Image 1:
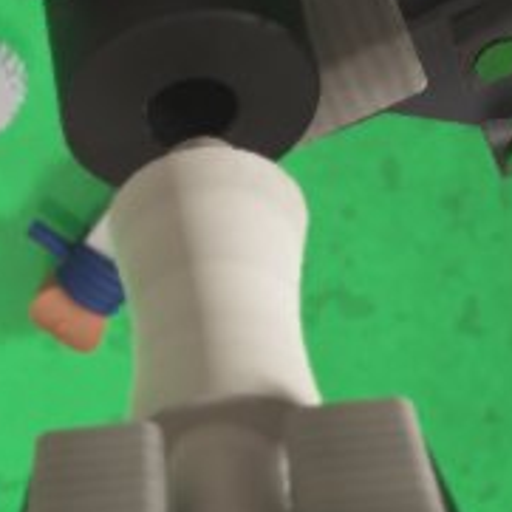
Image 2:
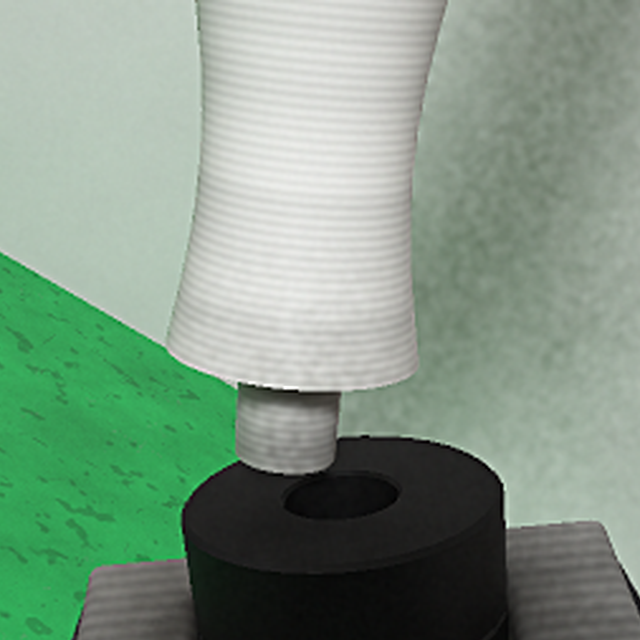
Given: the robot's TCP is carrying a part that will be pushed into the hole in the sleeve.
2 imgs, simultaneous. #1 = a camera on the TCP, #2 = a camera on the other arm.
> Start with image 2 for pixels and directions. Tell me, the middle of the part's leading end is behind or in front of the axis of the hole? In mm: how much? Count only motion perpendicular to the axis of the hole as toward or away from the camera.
1.0 mm behind
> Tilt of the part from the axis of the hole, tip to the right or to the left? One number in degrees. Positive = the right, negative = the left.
-10
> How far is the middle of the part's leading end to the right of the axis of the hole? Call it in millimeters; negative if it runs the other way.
-3.5
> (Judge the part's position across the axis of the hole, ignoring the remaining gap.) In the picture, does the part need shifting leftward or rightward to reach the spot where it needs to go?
It needs shifting rightward.
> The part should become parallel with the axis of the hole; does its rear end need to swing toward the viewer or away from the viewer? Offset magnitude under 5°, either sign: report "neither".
neither
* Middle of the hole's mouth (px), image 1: (192, 114)
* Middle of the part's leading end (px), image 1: (201, 167)
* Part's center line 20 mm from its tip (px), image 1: (217, 344)
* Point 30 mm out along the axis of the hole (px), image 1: (252, 424)
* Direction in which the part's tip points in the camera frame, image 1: [-0.04, -0.82, 0.57]
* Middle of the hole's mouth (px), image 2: (341, 494)
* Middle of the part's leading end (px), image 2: (284, 456)
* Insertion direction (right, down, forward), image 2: [0.09, 0.85, 0.52]
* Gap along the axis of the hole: 2.7 mm
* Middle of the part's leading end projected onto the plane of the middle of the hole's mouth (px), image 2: (288, 493)
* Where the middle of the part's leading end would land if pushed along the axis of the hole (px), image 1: (197, 143)
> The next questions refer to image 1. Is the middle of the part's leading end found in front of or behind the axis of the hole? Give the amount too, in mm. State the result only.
3.6 mm behind
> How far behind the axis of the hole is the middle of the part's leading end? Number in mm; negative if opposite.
3.6
